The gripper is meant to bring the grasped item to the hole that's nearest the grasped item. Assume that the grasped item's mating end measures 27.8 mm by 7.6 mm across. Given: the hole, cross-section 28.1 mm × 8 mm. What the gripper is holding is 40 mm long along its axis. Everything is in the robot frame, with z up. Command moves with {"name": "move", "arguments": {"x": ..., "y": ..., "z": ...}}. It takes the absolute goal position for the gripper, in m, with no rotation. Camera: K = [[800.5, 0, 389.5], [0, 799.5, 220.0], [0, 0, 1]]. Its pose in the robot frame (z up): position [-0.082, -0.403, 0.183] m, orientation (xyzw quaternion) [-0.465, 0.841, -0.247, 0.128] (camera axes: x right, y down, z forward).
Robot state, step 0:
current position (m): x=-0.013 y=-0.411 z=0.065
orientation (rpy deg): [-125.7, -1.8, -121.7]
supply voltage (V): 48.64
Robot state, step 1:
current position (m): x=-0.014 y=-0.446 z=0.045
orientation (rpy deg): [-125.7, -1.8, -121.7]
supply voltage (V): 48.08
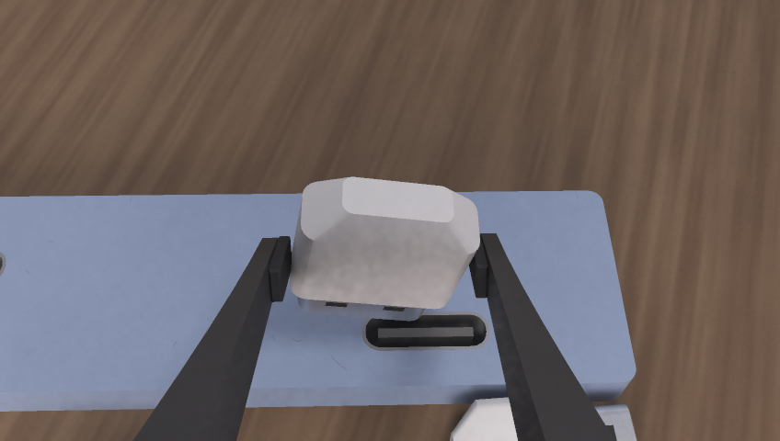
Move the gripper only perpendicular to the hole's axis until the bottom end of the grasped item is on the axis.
{"name": "move", "arguments": {"x": -0.022, "y": -0.458, "z": 0.045}}

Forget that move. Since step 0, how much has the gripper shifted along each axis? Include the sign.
x=-0.001 y=-0.035 z=-0.020
